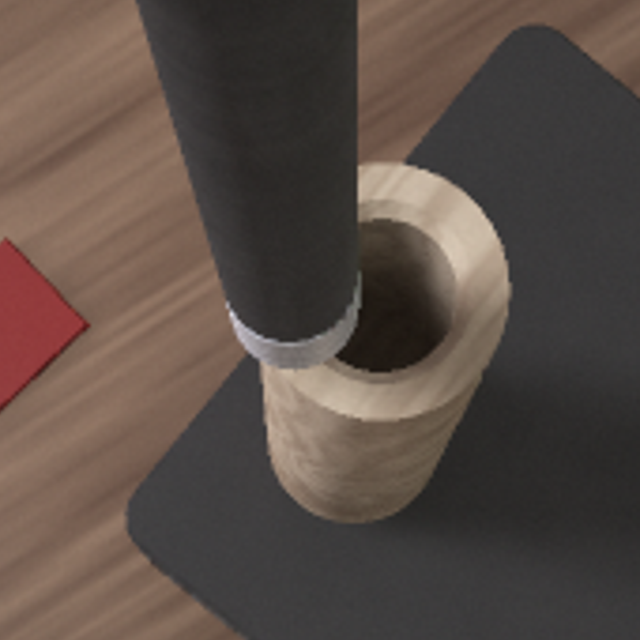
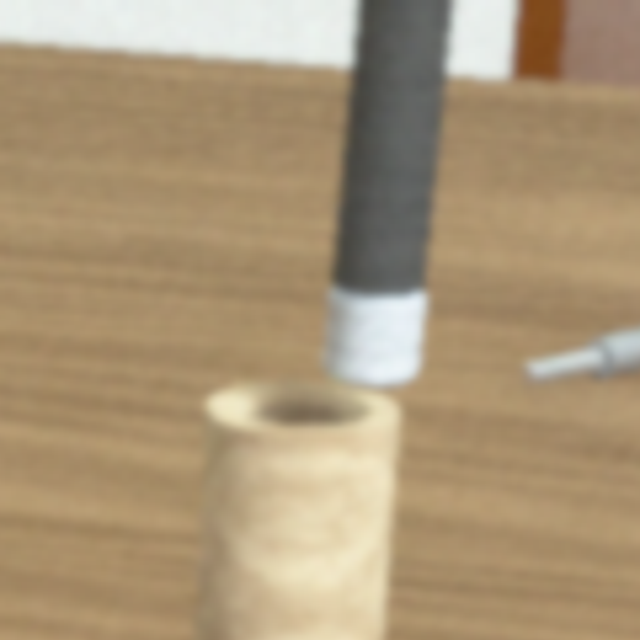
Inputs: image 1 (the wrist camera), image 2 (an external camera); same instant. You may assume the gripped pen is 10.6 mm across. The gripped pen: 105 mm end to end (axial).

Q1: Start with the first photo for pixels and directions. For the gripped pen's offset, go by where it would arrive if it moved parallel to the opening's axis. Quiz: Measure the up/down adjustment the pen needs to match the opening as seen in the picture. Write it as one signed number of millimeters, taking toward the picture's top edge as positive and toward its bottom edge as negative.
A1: +3 mm
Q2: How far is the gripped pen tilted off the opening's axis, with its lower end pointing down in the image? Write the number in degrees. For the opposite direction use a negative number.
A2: 0
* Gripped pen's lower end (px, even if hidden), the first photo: (295, 308)
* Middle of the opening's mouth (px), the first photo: (381, 291)
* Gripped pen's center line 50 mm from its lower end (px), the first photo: (258, 68)
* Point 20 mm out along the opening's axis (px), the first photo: (395, 220)
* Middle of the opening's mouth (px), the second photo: (303, 408)
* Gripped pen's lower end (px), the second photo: (368, 377)
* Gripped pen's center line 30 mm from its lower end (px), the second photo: (395, 108)
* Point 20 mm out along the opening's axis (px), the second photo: (314, 232)
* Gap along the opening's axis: 5 mm
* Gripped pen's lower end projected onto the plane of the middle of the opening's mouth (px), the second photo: (365, 419)
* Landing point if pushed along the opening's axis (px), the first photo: (295, 322)
